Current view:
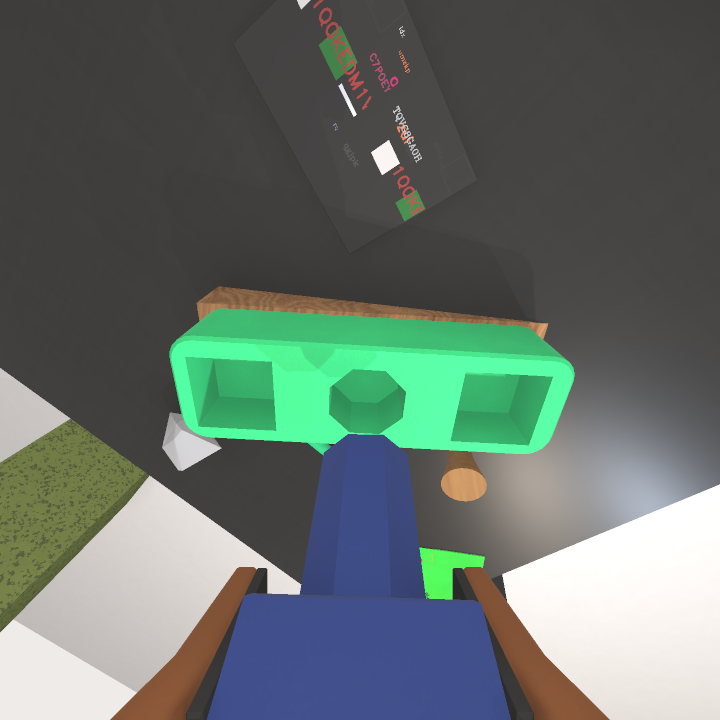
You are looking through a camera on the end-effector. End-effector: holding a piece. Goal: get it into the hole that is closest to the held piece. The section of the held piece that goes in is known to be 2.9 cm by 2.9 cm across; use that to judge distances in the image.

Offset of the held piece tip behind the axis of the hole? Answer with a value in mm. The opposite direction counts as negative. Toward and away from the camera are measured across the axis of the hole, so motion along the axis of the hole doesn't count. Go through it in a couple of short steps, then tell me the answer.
Tip at [365, 463], hole at [366, 403]
Gap along the axis ≈ 33.5 mm
Pushed straight in, it lands at [365, 409]
Its miss has a component of 6.2 px away from the viewer
Scale that way ≈ 1.88 px/mm
Offset = 6.2 / 1.88 = 3.3 mm
=> +3.3
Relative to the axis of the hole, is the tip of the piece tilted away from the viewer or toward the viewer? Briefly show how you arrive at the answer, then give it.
Tip at [365, 463]
50 mm back along its center line: [362, 625]
If it were straight, that would be at [365, 621]
The difference has a component of 4.2 px away from the viewer
At about 2.41 px/mm, that's 4.2 / 2.41 = 1.7 mm
Its tail end leans asin(1.7 / 50) = 2° that way, so its tip points toward the viewer
=> toward
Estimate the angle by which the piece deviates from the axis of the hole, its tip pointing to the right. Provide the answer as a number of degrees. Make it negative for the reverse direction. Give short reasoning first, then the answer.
Tip at [365, 463]
50 mm back along its center line: [362, 625]
If it were straight, that would be at [365, 621]
The difference has a component of 3.7 px to the left
At about 4.38 px/mm, that's 3.7 / 4.38 = 0.8 mm
Its tail end leans asin(0.8 / 50) = 1° that way, so its tip points to the right
=> +1
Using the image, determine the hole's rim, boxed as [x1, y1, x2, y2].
[328, 369, 405, 433]
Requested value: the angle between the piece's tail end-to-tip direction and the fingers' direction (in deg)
29
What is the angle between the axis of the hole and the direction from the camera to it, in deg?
34
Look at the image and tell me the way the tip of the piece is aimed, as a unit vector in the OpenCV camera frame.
[0.03, -0.48, 0.88]
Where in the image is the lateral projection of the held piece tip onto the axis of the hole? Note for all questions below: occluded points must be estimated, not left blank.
[367, 456]
